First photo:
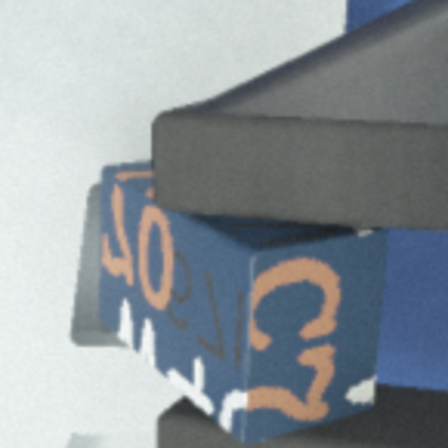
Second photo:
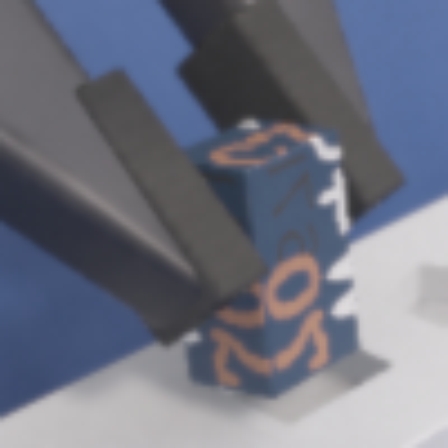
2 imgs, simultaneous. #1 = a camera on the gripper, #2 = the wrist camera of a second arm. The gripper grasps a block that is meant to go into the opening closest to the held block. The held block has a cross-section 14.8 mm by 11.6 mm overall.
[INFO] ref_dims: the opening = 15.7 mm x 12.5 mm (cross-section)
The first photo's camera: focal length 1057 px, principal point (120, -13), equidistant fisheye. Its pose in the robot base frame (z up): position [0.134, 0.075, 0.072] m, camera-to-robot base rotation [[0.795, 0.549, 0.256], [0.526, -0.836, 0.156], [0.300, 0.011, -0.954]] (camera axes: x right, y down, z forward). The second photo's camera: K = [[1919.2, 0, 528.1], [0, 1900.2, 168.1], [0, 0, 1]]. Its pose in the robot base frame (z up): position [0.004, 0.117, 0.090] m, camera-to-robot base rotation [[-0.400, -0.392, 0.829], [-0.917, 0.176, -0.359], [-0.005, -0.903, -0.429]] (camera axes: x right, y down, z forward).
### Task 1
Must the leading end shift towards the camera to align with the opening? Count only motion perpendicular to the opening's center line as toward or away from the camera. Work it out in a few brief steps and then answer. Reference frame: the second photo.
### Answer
The second photo: leading end at (276, 364), opening at (303, 374)
The first photo: leading end at (158, 237), opening at (143, 268)
Let g be the gap along the axis, d the offset away from the second photo's camera, and s the offset to the right in the second photo
s ≈ -2.7 mm
In the second photo it looks 1.3 mm out along the axis: 0.85 g + 0.52 d = 1.3
In the first photo it looks -0.7 mm out along the axis: 0.41 g + 0.9 d - 0.11 s = -0.7
Solving: g = 3.1 mm, d = -2.5 mm
So: no

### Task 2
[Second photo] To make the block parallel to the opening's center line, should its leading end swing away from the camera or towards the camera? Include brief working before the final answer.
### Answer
If it were straight, the block would be seen about 59° from end-on
It's seen about 68° from end-on
Its tail end leans 68 - 59 = 9° away from the camera, so its leading end points towards the camera
So: away

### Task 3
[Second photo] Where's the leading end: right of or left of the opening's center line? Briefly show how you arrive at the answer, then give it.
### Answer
Leading end at (276, 364), opening at (303, 374)
Gap along the axis ≈ 3.0 mm
Pushed straight in, it lands at (278, 389)
Its miss has a component of 25.8 px left
Scale that way ≈ 9.54 px/mm
Offset = 25.8 / 9.54 = 2.7 mm
So: left

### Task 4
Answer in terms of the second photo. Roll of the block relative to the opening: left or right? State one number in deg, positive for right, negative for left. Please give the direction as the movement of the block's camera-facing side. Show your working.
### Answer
Across its leading end, its midline runs from (234, 356) to (320, 373)
Matched to the opening, that would run from (239, 353) to (314, 376)
So it's rolled about 9° right
So: 9

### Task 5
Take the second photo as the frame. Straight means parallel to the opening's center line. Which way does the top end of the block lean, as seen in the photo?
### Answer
Left

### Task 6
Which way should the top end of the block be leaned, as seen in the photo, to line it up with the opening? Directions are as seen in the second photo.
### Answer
Right
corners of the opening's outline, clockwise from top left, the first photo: (89, 181), (217, 190), (194, 348), (68, 346)
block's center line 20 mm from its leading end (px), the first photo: (283, 316)
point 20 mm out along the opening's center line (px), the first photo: (229, 336)
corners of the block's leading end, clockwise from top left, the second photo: (187, 382), (278, 331), (363, 347), (274, 400)
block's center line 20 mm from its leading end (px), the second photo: (254, 184)
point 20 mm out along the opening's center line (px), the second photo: (292, 208)
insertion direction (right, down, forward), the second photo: [0.00, 0.90, 0.43]
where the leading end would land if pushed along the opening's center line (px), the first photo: (147, 230)

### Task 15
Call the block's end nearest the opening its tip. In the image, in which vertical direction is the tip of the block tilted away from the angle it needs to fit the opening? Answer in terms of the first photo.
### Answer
Up
